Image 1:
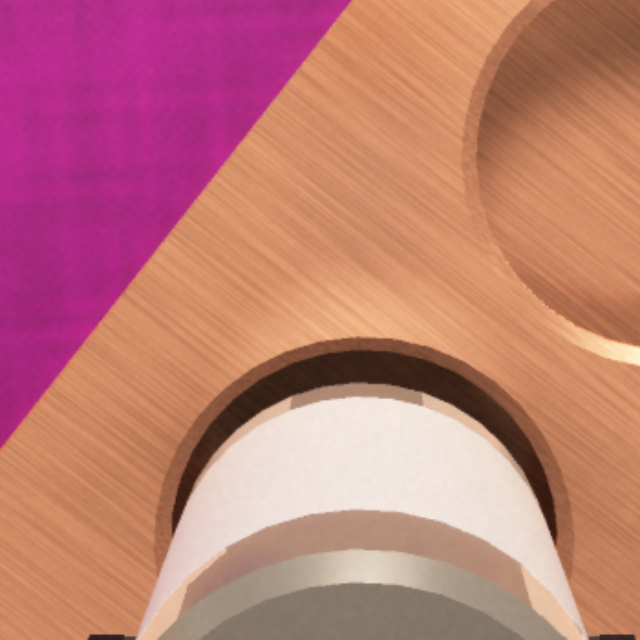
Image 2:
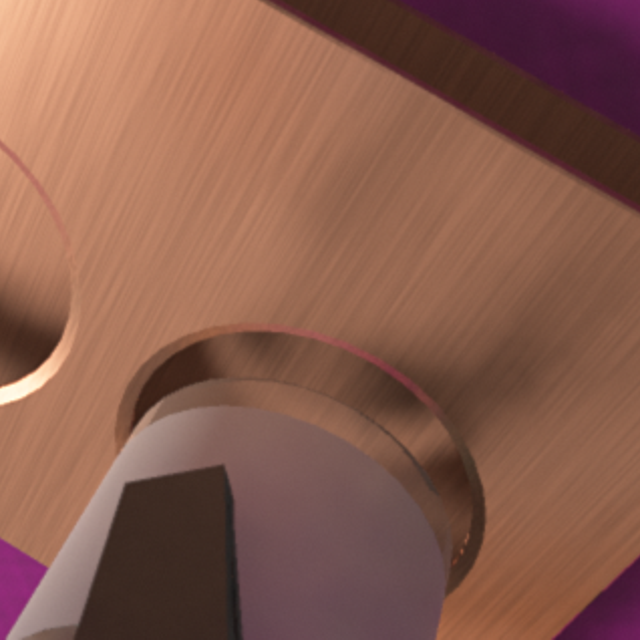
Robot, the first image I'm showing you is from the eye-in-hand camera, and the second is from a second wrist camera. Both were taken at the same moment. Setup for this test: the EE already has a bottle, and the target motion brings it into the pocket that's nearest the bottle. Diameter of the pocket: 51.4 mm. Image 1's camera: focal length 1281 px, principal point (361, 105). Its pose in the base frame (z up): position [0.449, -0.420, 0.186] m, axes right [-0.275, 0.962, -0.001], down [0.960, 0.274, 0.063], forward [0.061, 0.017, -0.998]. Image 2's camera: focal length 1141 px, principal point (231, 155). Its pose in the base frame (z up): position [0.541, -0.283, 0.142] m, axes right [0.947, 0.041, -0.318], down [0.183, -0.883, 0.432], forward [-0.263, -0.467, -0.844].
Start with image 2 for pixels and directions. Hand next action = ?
It's lined up and straight, so push it straight in.
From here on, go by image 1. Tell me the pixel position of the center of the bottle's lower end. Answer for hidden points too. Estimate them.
(362, 560)
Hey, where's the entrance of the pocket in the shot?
(364, 544)
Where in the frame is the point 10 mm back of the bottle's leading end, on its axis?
(362, 595)
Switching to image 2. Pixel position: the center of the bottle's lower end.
(284, 507)
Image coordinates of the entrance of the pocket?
(291, 484)
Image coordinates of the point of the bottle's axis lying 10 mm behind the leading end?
(264, 559)
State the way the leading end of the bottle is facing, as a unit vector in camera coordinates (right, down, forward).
[0.32, -0.43, 0.84]
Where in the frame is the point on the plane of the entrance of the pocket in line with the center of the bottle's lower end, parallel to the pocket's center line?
(293, 486)
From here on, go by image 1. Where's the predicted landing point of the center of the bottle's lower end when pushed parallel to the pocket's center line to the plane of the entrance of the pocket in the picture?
(362, 546)
